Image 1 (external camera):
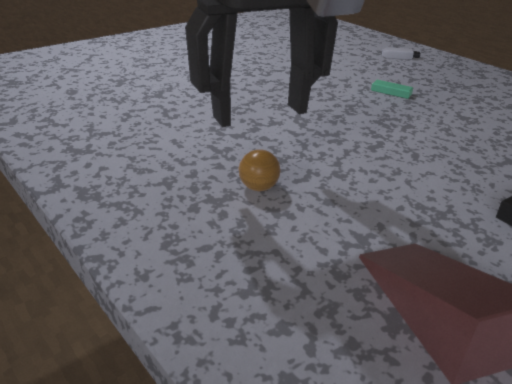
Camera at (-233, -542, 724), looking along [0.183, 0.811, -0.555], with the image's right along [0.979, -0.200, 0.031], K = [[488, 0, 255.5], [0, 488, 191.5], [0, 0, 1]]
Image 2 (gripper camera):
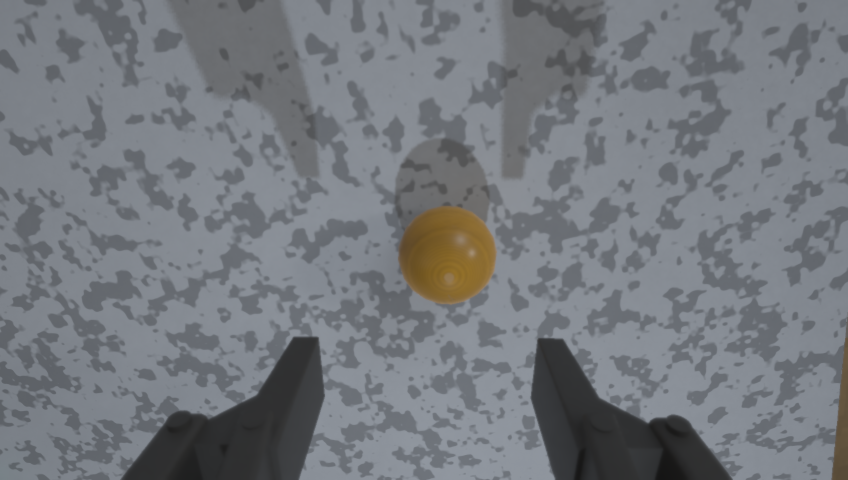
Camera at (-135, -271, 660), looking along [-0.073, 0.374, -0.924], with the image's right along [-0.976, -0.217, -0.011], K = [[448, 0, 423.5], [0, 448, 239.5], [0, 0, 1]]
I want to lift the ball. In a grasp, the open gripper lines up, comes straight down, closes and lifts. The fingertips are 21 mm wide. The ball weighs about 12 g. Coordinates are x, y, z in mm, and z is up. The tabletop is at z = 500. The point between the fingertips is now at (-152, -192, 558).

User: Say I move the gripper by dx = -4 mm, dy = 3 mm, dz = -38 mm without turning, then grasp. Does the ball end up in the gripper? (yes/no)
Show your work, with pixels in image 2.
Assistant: Open fingertips: (355, 308) and (519, 309)
Their height above the table: 20 mm
Way in: clear.
The fingers overlap it by 11 mm from their tips.
They meet a corner or a slope.
That's too steep for friction to hold.
Answer: no
